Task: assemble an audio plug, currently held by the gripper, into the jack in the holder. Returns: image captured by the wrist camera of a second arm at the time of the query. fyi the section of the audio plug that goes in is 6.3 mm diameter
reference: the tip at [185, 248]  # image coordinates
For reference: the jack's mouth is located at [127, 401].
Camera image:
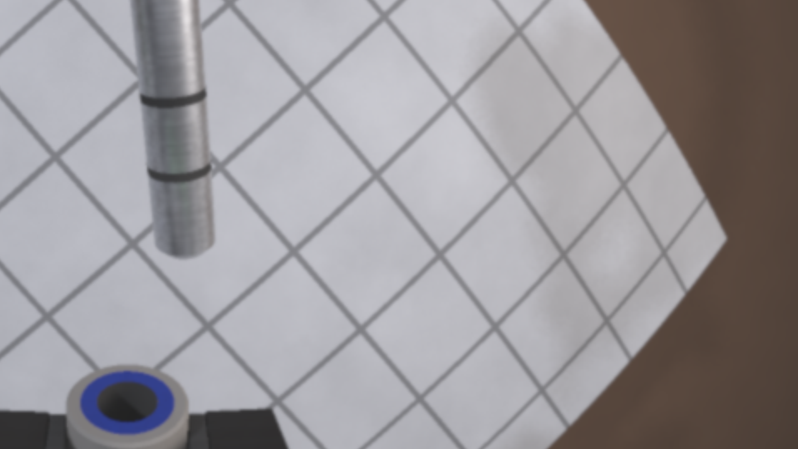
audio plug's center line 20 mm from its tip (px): [170, 61]
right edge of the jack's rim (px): [158, 402]
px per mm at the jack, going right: 8.7
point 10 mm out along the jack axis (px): [127, 334]
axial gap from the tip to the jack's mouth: 19.2 mm
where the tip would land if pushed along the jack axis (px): [179, 385]
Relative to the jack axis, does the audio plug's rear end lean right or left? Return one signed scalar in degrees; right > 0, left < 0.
-6
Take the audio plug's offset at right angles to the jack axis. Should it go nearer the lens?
Yes
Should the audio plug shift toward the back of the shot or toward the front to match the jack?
Toward the front
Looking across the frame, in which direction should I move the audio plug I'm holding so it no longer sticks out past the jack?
To the left.
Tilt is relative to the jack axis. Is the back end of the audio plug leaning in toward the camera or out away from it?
away
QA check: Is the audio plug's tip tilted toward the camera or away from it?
The tip is tilted 2° toward the camera.
